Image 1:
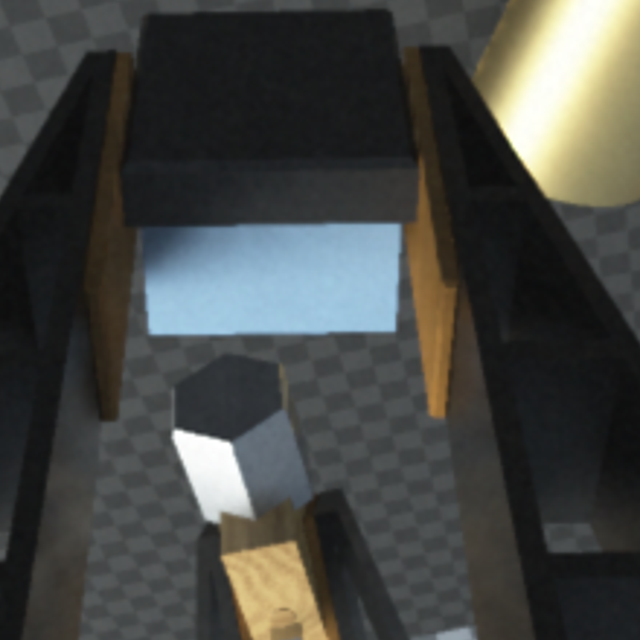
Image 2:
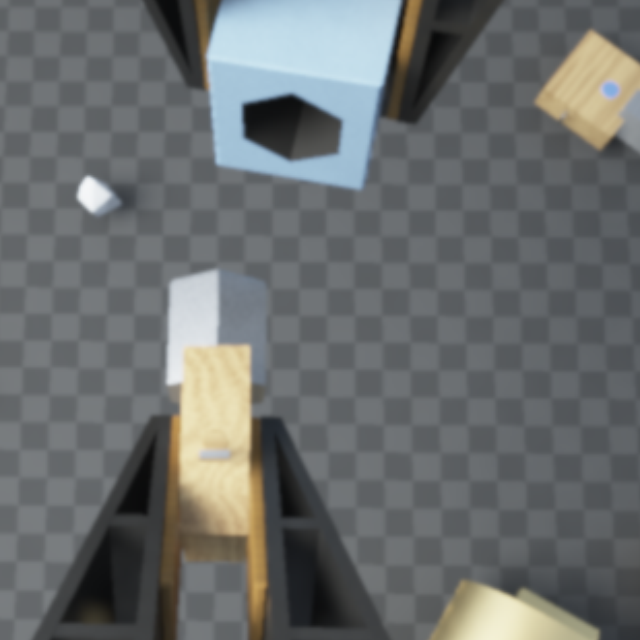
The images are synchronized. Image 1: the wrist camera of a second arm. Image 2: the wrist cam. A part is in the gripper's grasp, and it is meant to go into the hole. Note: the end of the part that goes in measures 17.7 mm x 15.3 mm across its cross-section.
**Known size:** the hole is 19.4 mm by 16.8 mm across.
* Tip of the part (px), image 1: (227, 396)
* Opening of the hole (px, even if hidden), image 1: (271, 251)
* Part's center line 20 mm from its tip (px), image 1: (261, 494)
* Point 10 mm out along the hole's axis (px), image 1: (272, 315)
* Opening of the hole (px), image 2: (291, 129)
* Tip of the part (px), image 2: (218, 291)
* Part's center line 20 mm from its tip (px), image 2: (216, 407)
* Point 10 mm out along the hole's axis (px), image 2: (278, 182)
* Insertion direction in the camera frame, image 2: [0.23, -0.95, 0.23]
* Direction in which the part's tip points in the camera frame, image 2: [0.02, -0.97, 0.23]
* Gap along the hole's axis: 28.6 mm
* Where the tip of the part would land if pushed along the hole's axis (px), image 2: (255, 141)
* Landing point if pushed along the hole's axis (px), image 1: (220, 225)

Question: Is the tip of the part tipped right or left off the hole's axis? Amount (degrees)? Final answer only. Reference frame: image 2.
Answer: 12 degrees left

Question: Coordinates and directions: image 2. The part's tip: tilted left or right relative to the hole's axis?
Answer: Left

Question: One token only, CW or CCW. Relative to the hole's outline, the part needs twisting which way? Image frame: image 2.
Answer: CCW

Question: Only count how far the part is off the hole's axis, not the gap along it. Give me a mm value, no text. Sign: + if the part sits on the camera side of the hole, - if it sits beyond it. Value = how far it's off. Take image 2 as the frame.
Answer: -5.8

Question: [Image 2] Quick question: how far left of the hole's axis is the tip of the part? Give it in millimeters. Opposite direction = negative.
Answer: +5.4

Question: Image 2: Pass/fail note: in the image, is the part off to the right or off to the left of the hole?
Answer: Off to the left
